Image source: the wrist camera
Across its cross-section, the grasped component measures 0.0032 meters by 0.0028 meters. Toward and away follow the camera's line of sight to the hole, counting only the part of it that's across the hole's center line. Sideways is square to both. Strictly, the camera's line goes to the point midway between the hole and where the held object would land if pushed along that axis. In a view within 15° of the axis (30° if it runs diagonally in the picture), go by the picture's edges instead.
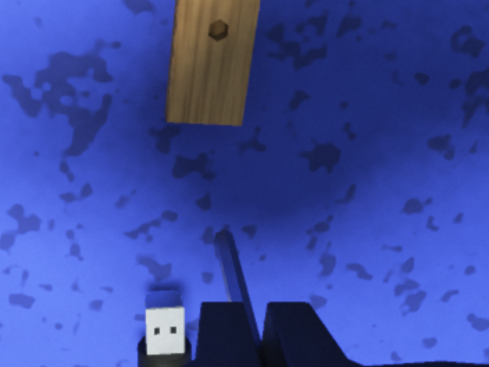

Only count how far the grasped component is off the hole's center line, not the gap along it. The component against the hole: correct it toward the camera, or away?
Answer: toward the camera

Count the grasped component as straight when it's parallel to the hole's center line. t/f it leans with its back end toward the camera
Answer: true

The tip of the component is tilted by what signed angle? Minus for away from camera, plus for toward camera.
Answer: -2.1°

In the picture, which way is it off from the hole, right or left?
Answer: left
